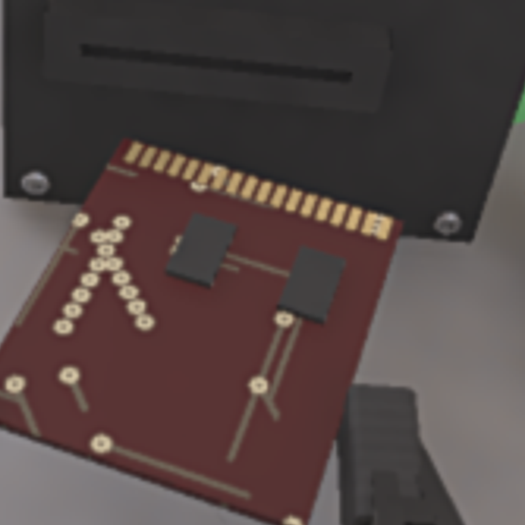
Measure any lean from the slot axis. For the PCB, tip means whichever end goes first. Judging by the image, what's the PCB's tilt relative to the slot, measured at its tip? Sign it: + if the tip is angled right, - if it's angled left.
17°
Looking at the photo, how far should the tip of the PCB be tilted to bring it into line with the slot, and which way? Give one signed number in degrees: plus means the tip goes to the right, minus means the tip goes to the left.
-17°
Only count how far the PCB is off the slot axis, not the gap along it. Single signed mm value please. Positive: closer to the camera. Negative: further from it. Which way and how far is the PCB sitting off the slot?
-2.6
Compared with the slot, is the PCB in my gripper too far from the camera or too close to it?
It's too far from the camera.
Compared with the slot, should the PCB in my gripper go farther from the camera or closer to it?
It should go closer to the camera.
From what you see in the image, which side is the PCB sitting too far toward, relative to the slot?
The right
